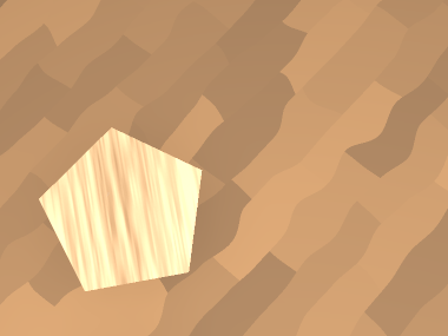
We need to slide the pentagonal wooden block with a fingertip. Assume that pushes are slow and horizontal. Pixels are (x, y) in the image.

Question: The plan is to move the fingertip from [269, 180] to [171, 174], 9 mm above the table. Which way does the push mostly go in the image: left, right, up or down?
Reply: left

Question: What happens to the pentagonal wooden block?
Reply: It slides, and turns counterclockwise by about 25° (seen from above).
